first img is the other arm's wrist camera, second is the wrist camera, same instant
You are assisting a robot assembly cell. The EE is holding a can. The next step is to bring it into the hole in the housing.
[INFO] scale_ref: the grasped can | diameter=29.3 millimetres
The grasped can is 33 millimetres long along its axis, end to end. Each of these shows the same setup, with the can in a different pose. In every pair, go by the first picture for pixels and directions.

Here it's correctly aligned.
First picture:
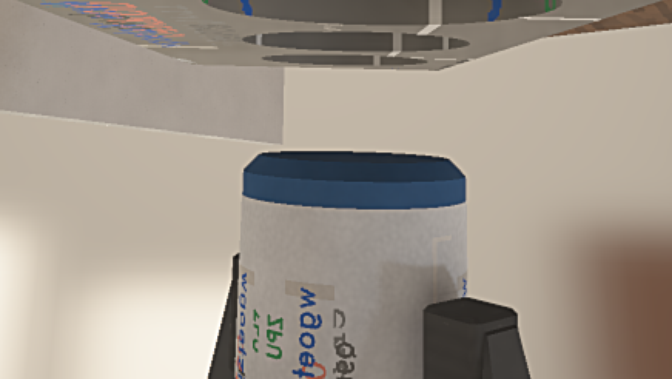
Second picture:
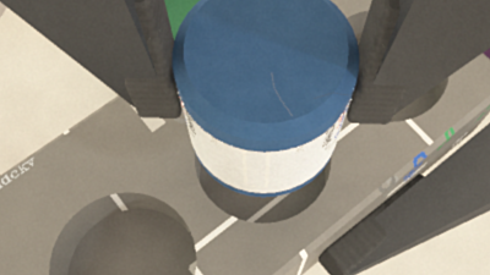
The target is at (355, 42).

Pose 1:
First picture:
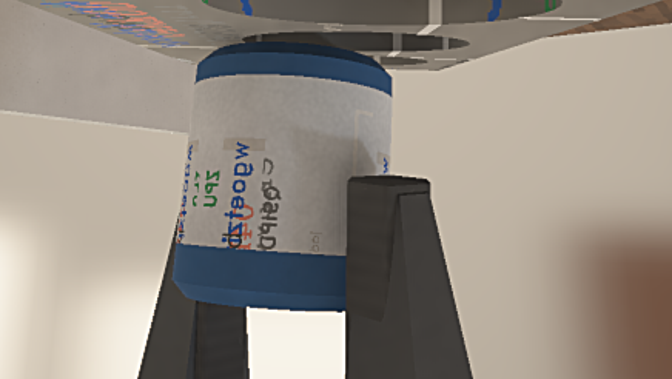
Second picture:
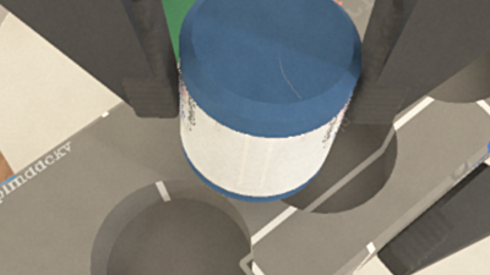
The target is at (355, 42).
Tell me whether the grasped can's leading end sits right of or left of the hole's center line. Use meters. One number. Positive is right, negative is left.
-0.0084
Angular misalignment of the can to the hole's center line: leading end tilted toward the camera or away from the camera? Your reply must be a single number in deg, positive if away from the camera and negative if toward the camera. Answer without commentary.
9

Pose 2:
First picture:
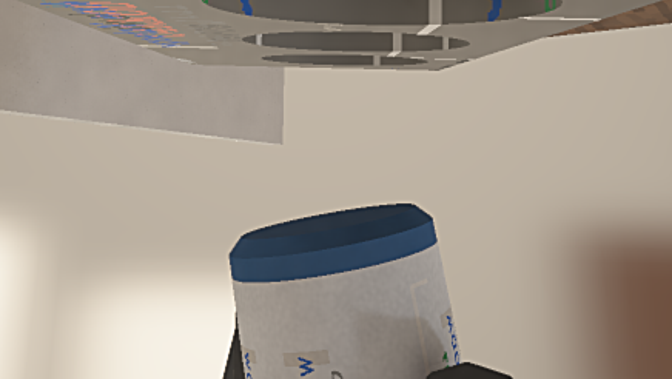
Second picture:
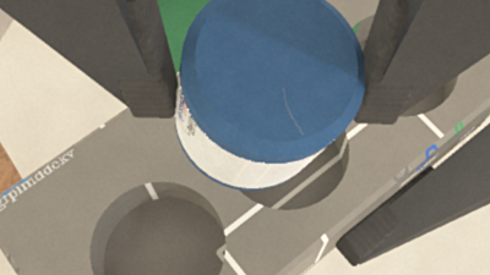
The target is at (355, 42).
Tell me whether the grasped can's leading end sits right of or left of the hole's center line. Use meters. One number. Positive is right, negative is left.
-0.0033
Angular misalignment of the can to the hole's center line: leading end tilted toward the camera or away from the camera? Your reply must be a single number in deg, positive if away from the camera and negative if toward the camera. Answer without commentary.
2

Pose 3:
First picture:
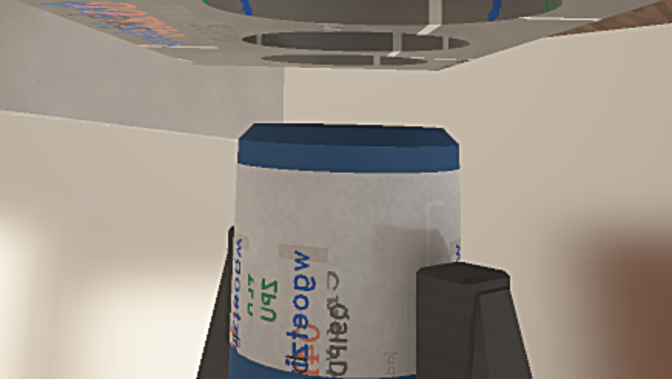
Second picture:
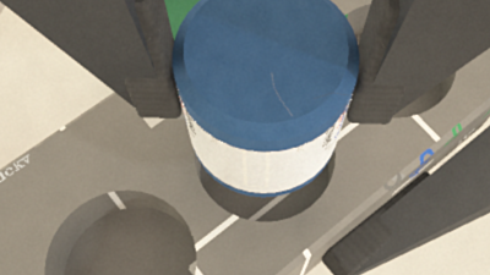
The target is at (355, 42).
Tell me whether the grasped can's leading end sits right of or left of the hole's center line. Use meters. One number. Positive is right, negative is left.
-0.0008
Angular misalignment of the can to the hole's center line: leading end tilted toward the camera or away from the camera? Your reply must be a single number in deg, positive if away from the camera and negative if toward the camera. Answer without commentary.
0
